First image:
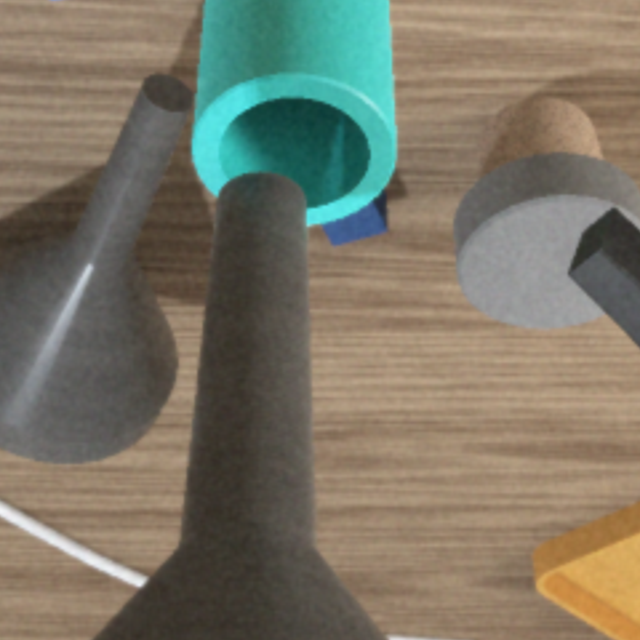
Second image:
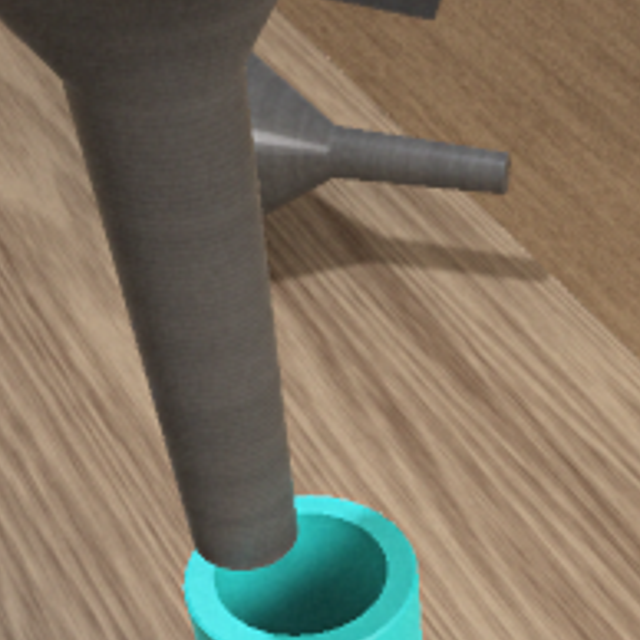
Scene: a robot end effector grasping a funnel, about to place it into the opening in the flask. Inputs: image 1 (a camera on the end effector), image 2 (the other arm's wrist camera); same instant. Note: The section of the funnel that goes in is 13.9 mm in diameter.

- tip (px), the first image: [261, 204]
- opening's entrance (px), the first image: [294, 155]
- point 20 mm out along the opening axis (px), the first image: [292, 276]
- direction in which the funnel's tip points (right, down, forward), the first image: [-0.02, -0.77, 0.64]
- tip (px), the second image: [245, 533]
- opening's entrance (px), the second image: [301, 572]
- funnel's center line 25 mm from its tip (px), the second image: [206, 334]
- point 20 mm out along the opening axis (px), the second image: [278, 426]
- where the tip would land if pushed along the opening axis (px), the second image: [251, 562]
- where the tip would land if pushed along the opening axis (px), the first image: [262, 179]
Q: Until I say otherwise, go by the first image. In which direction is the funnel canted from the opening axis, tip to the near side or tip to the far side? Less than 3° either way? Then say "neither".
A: neither
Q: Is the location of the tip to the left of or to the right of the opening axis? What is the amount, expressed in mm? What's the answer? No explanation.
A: left, 3.9 mm
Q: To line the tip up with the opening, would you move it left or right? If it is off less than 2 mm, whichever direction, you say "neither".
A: right
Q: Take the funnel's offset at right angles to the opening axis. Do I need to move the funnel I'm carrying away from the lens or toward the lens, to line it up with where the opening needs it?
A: I need to move it toward the lens.
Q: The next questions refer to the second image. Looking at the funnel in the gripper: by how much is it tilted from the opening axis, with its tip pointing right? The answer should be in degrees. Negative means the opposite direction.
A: 0.0
